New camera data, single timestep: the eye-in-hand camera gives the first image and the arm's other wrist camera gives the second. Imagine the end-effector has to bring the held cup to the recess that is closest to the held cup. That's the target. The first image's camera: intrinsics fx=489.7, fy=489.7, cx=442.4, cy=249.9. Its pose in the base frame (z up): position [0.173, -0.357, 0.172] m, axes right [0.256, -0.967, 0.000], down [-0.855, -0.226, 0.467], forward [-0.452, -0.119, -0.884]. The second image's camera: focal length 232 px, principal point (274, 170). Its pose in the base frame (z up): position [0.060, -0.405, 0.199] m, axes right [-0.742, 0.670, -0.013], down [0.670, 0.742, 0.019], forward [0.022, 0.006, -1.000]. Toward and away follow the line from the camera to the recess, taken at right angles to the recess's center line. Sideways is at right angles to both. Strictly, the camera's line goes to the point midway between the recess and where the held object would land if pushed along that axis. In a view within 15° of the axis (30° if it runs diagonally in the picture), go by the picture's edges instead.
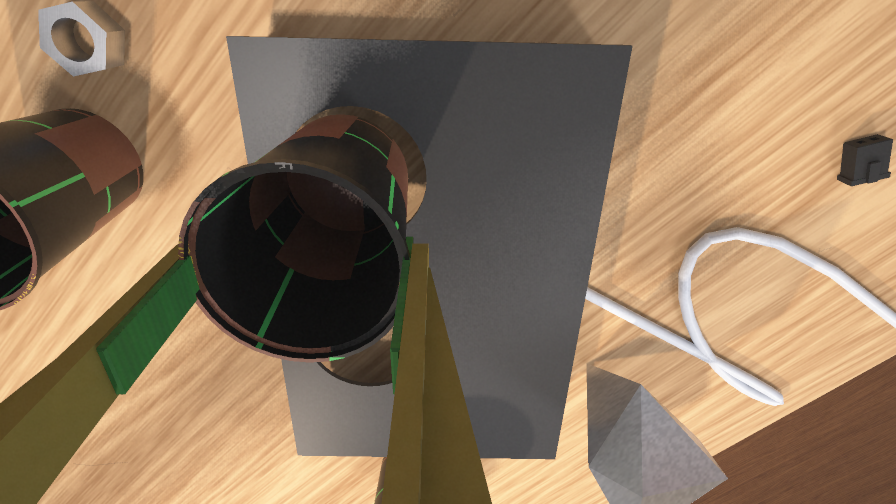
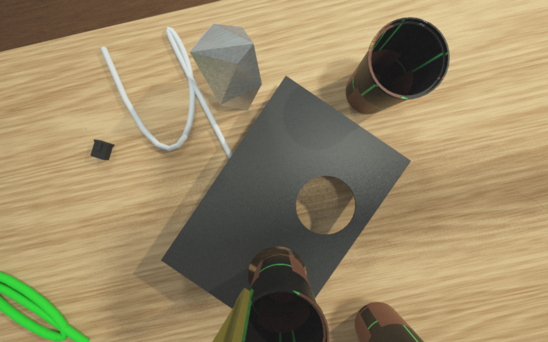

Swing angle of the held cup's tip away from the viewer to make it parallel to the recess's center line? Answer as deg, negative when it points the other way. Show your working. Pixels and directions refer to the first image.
Tip at (346, 176)
50 mm back along its center line: (308, 250)
If it were straight, that would be at (308, 250)
The difference has a component of 0.0 px away from the viewer
At about 3.8 px/mm, that's 0.0 / 3.8 = 0.0 mm
Its tail end leans asin(0.0 / 50) = 0° that way
Final answer: 0

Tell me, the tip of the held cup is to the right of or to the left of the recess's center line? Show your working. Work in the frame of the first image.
Tip at (346, 176), recess at (355, 178)
Gap along the axis ≈ 0.2 mm
Pushed straight in, it lands at (346, 176)
Its miss has a component of 8.9 px to the left
Scale that way ≈ 3.24 px/mm
Offset = 8.9 / 3.24 = 2.7 mm
Final answer: Left
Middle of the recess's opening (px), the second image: (277, 275)
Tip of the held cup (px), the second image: (280, 278)
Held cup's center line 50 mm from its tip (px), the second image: (281, 322)
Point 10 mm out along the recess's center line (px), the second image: (277, 282)
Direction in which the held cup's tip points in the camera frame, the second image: [0.01, -0.02, 1.00]
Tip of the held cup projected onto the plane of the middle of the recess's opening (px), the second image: (280, 278)
